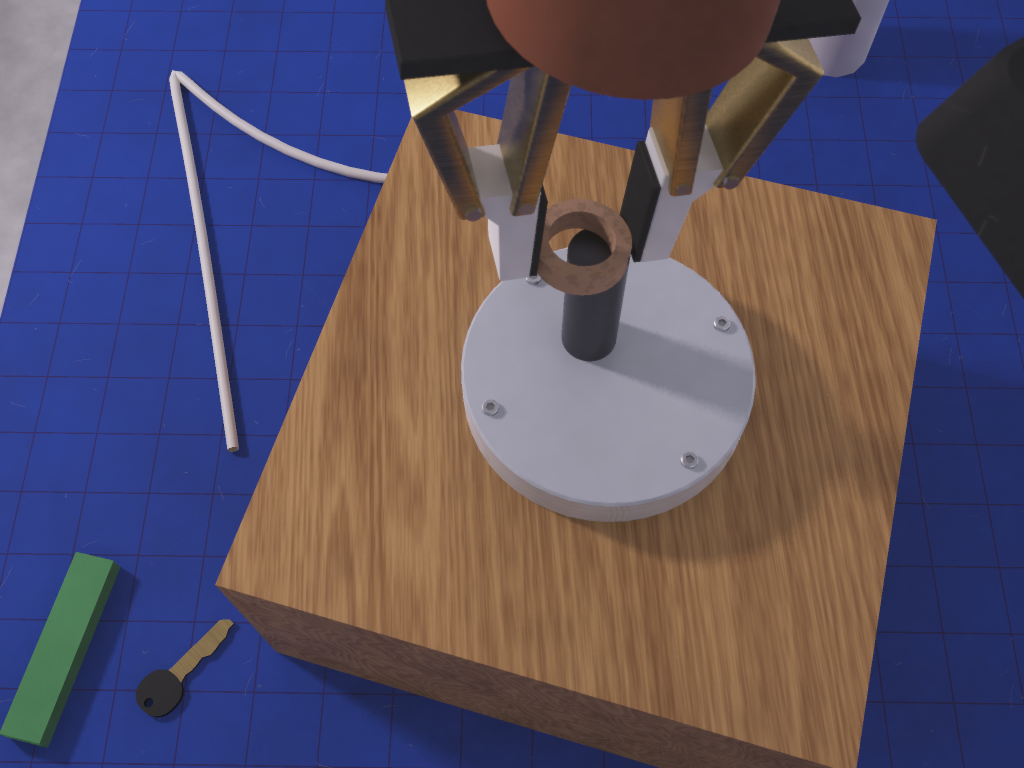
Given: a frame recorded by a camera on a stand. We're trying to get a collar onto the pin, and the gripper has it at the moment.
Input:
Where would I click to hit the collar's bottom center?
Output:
(578, 255)

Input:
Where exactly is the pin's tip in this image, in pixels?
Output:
(598, 252)

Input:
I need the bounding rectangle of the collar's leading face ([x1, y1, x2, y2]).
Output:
[530, 216, 627, 295]

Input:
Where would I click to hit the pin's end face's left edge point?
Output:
(567, 249)

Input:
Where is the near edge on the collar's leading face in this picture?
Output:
(574, 295)

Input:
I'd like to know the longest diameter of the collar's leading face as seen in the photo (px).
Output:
98 px

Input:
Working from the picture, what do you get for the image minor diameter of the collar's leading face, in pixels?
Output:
79 px

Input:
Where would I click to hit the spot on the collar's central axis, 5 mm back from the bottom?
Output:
(580, 245)

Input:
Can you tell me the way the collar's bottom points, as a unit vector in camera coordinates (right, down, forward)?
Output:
[-0.07, 0.50, 0.86]

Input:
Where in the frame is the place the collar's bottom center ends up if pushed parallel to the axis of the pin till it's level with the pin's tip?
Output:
(578, 257)

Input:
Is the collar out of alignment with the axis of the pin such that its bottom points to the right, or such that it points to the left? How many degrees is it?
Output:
left, 4°

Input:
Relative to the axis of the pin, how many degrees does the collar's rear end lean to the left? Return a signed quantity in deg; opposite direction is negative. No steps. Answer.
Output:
-4

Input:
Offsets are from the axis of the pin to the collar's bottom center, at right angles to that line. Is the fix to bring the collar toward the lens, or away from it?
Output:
Away from the lens, 3 mm.

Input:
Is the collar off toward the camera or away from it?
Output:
toward

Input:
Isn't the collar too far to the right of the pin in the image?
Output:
No

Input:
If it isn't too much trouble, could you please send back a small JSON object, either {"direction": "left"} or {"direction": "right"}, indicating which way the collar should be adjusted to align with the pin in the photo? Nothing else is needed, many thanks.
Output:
{"direction": "right"}

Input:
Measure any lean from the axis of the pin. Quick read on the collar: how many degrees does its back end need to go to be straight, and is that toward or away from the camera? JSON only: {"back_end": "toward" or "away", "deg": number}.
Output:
{"back_end": "toward", "deg": 4}

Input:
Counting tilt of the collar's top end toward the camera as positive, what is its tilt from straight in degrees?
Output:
-4°
